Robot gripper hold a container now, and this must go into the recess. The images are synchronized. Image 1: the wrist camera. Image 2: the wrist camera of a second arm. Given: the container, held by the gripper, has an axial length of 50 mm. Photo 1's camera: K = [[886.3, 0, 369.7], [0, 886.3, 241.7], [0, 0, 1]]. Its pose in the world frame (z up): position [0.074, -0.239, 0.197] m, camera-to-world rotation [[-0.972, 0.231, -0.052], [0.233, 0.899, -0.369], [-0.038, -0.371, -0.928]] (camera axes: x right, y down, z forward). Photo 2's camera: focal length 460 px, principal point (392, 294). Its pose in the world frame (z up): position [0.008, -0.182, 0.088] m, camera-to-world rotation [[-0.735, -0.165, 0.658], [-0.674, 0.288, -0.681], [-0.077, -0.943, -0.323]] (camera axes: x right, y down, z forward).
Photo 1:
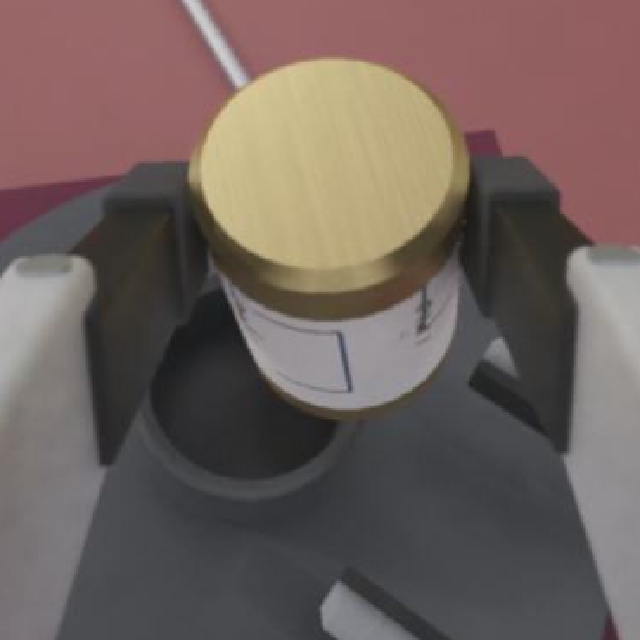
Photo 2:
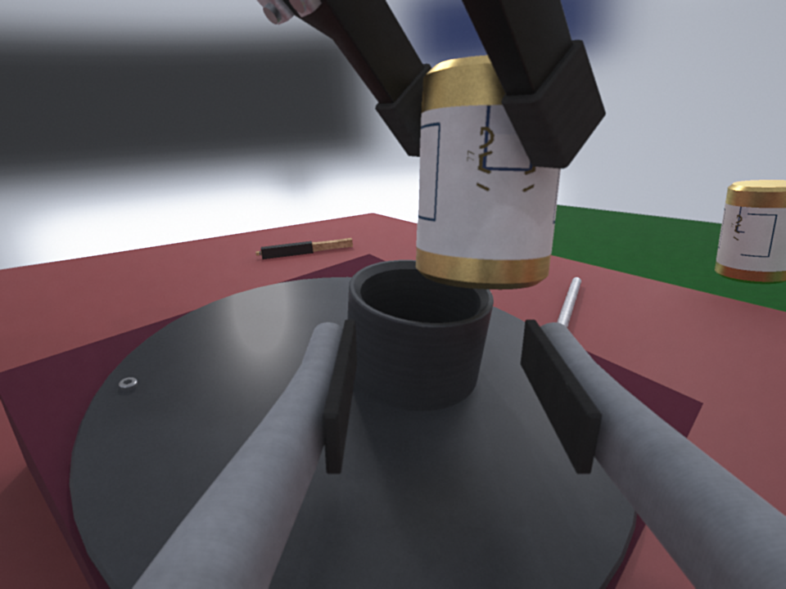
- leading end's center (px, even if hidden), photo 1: (352, 325)
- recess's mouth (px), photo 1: (253, 373)
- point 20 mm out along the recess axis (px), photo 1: (260, 337)
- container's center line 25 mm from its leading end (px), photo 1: (341, 256)
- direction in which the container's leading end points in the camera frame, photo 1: [0.04, 0.49, 0.87]
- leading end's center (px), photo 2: (480, 276)
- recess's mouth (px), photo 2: (421, 288)
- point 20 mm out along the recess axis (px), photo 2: (429, 223)
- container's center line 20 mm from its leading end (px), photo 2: (485, 199)
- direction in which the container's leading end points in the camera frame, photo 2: [-0.03, 0.97, 0.25]
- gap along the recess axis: 10 mm
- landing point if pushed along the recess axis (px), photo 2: (474, 307)
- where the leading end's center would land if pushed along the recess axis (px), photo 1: (344, 343)

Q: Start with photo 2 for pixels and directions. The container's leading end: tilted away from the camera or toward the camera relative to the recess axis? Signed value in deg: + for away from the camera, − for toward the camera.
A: -12.2

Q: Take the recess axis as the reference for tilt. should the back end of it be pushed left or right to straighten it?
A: right

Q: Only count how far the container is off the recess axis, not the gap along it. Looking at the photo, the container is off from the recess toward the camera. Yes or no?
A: Yes

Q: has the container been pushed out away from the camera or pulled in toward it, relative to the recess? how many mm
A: pulled in toward the camera, 7 mm

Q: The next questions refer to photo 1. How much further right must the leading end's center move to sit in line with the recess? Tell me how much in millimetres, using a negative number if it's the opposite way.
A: -13
